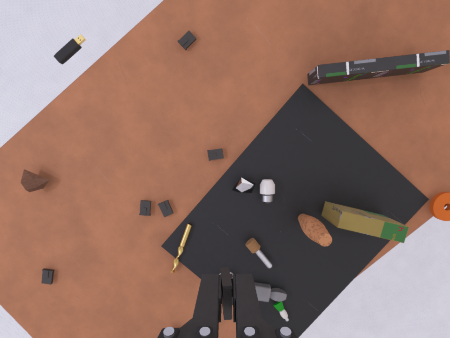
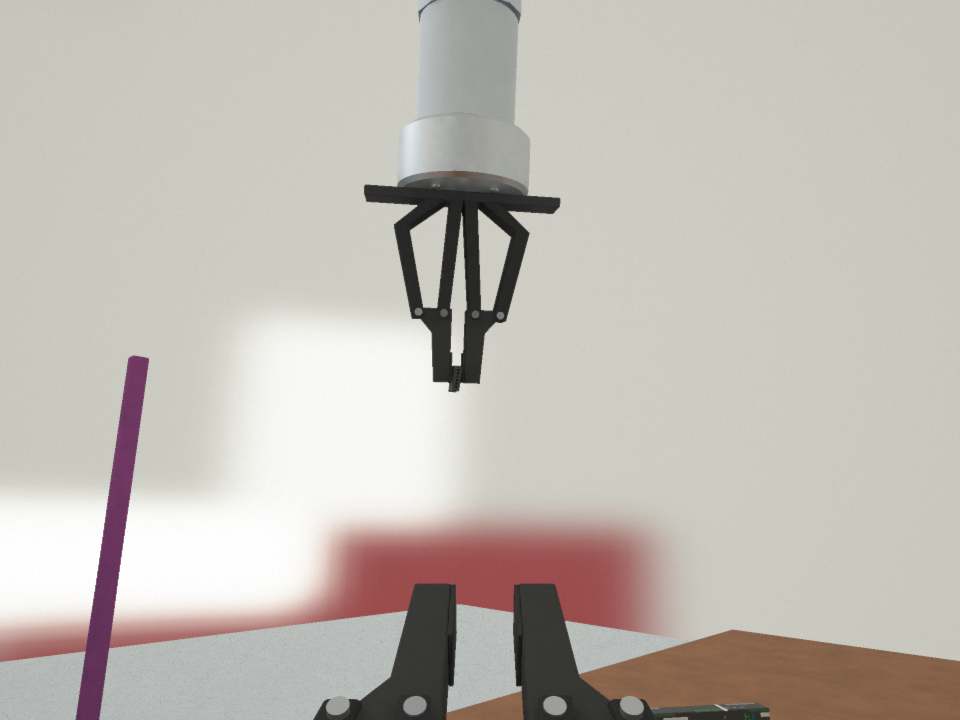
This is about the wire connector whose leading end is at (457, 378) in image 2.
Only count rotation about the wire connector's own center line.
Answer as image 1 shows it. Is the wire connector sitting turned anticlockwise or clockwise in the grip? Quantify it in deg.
6° anticlockwise
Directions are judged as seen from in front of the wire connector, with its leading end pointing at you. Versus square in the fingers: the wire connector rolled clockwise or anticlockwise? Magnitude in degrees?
6° clockwise
